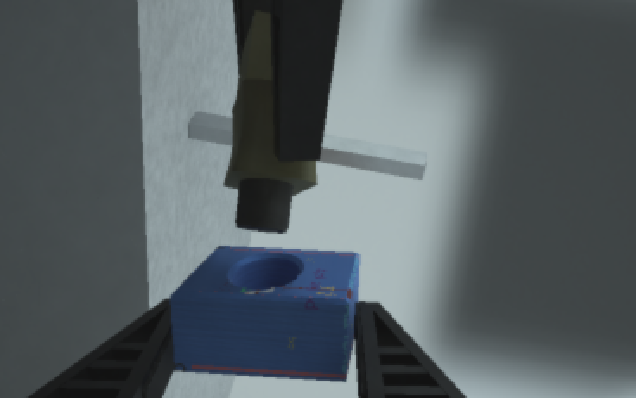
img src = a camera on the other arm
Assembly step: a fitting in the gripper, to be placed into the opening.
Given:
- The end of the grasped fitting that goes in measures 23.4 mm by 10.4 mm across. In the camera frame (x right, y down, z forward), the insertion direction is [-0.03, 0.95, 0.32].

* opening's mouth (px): (266, 269)
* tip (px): (260, 229)
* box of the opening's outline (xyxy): [232, 253, 299, 287]
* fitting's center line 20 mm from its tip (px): (273, 128)
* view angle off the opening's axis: 74 degrees
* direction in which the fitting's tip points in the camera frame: [-0.12, 0.99, 0.05]
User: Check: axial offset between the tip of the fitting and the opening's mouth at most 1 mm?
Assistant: no
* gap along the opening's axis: 10.3 mm
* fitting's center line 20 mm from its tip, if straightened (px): (260, 126)
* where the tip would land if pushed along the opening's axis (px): (261, 279)
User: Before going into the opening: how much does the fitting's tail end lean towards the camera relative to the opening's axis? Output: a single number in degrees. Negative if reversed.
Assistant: -15
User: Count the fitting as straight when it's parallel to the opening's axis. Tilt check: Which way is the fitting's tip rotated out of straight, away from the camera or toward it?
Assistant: The tip is rotated 15° toward the camera.
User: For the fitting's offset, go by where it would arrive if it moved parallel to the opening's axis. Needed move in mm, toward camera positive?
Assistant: -7.3 mm
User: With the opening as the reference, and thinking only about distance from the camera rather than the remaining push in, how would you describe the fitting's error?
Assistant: Closer to the camera than the target
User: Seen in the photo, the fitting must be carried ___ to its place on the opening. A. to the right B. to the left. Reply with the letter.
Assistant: A
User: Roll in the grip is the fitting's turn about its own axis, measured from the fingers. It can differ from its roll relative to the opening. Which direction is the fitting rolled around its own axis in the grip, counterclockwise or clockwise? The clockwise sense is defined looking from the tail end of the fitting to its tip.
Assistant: clockwise
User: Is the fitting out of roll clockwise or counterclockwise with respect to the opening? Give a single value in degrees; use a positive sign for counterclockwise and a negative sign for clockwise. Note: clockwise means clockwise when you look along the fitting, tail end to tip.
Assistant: +16
